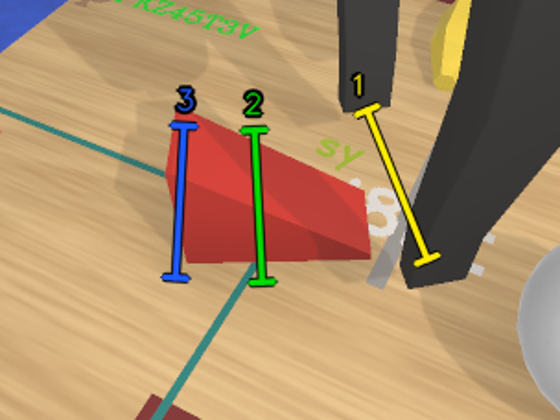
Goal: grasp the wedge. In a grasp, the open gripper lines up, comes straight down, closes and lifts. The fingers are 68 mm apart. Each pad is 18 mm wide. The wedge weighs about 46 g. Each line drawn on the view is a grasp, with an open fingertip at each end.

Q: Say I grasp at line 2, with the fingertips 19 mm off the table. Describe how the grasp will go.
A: It's held firmly, and lifts cleanly.
